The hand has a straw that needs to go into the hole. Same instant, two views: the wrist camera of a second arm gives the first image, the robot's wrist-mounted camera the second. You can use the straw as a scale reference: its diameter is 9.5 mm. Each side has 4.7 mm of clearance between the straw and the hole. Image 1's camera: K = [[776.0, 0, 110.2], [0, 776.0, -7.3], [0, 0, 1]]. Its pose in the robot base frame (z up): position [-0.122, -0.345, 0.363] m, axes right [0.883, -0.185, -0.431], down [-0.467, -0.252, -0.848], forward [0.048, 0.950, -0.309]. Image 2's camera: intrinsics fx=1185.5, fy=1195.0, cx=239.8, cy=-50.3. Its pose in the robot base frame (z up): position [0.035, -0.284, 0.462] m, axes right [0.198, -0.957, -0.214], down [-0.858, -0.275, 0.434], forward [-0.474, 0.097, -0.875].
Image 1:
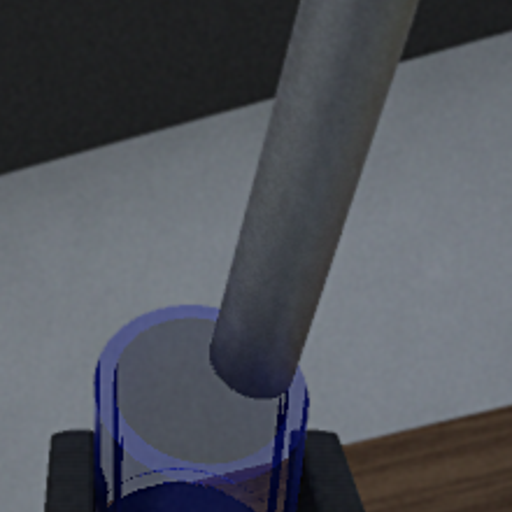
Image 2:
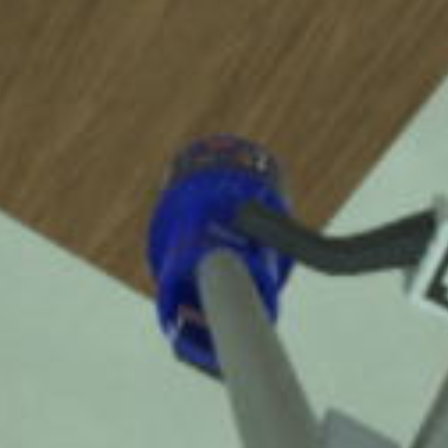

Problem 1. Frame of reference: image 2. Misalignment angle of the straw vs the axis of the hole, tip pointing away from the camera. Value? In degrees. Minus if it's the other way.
+6
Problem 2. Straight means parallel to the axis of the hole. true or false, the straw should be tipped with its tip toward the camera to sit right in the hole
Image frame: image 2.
true
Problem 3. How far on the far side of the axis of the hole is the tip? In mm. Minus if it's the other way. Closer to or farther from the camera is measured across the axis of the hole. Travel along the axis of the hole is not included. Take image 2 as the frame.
-6.3
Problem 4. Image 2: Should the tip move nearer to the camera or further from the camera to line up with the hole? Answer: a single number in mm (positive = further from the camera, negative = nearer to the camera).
+6.3
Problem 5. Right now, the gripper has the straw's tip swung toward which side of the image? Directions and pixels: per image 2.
Left
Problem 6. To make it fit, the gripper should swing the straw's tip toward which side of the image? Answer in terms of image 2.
Right
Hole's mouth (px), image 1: (200, 383)
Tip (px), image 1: (251, 361)
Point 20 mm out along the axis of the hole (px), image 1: (208, 233)
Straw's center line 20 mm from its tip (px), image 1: (293, 220)
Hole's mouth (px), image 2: (218, 305)
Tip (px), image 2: (221, 274)
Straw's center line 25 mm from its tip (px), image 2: (234, 309)
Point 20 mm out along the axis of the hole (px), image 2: (215, 347)
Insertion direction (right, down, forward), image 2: [0.00, -0.06, 1.00]
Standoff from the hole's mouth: 0.8 mm
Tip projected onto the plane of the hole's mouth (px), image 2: (221, 272)
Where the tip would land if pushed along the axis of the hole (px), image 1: (250, 367)
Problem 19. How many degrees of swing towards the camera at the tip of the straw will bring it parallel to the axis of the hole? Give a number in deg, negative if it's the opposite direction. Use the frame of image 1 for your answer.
+1
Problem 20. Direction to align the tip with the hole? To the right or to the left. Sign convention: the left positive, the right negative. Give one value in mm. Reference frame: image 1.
+5.4
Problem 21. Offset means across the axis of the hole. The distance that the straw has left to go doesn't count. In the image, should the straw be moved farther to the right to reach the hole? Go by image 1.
No
